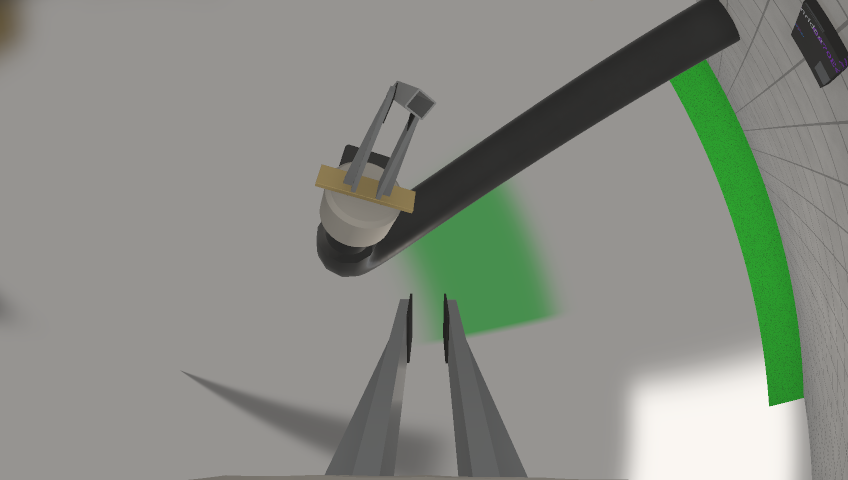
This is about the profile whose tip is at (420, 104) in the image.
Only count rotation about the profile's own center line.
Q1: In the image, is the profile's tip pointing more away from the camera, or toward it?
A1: Toward
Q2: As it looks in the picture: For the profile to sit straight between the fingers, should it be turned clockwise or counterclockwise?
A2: Counterclockwise
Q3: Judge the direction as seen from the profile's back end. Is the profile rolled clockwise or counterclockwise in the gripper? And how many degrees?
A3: 20° counterclockwise
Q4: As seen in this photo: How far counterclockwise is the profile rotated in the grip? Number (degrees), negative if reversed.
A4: -20
